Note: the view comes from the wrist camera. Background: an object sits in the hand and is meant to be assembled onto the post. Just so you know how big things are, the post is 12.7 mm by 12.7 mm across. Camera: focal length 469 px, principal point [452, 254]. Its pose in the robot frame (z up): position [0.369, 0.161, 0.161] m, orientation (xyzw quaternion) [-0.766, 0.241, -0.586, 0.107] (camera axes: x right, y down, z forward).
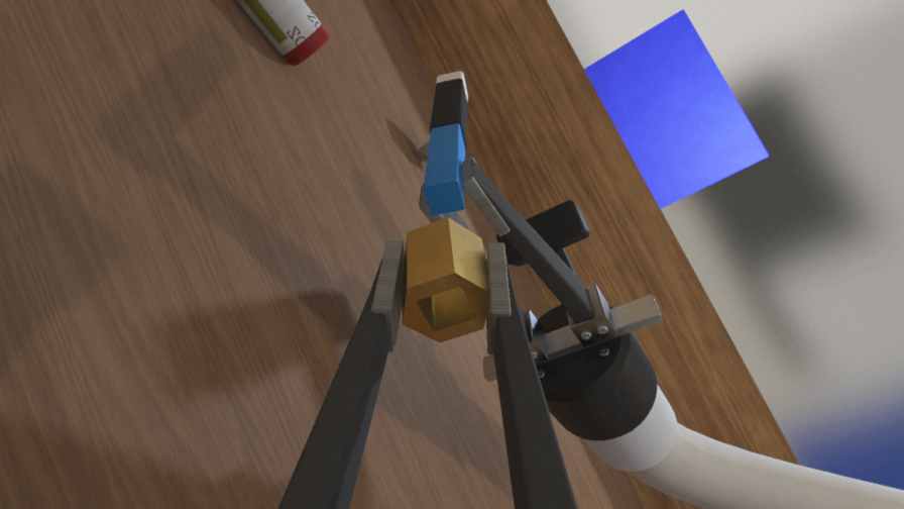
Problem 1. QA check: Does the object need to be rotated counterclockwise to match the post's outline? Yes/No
No
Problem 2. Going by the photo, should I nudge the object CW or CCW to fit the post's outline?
Nudge it 8° CW.
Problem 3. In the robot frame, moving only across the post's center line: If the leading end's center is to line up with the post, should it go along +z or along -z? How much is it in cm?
+z, 0.06 cm
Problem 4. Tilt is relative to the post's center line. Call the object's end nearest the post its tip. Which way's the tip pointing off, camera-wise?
Away from the camera.
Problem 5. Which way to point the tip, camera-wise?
Toward the camera.
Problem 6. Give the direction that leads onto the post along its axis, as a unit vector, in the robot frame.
[0.89, 0.44, 0.08]
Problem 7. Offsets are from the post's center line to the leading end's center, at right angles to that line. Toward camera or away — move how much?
1.8 mm toward the camera.
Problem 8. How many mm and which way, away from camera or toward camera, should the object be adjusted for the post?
1.8 mm toward the camera.
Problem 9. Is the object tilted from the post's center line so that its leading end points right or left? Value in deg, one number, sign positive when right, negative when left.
-6
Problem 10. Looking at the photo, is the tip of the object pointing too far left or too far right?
It's pointing too far left.
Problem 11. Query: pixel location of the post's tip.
[443, 198]
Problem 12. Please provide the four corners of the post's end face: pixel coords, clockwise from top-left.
[422, 186], [457, 180], [464, 210], [431, 215]
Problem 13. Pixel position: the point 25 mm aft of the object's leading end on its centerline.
[446, 307]
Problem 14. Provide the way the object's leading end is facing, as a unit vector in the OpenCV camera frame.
[-0.07, -0.61, 0.79]
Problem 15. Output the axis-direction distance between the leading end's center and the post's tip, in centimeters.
2.83 cm
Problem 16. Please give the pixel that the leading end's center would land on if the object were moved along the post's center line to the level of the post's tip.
[445, 202]
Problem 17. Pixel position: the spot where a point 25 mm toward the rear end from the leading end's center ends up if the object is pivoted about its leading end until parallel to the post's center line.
[437, 309]
